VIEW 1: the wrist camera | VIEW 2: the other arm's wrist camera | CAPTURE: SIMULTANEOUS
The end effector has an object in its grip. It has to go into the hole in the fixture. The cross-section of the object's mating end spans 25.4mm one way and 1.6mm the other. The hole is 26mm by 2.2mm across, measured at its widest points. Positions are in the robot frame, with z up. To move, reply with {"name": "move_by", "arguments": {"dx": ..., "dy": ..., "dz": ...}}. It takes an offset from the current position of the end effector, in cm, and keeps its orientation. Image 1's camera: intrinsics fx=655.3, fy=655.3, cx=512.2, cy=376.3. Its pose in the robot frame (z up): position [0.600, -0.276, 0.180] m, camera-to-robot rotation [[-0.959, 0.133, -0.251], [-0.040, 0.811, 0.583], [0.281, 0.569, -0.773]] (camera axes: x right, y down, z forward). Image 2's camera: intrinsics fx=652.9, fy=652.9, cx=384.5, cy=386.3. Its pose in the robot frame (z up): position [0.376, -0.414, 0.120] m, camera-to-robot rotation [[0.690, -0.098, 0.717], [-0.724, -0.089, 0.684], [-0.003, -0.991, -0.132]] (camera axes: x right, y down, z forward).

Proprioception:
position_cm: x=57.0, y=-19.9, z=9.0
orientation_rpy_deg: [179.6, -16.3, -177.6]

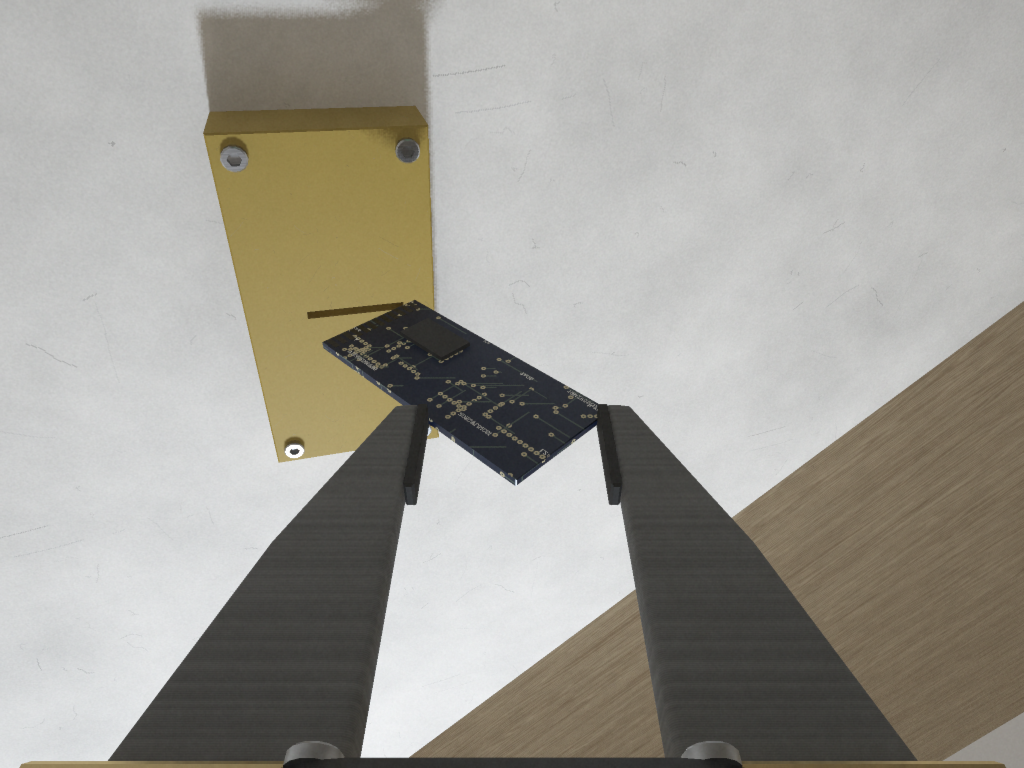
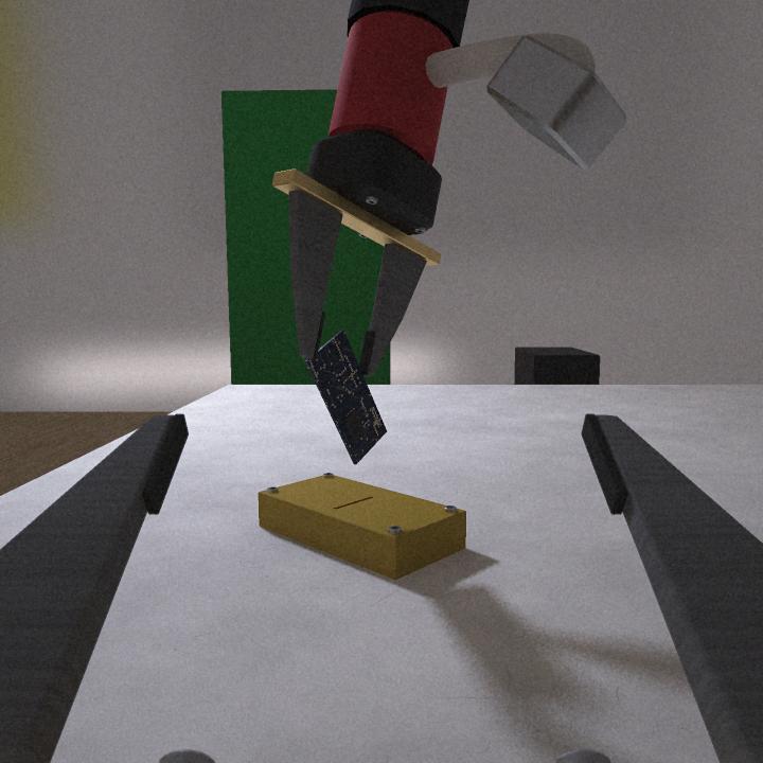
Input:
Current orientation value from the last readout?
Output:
[179.6, -16.3, -177.6]
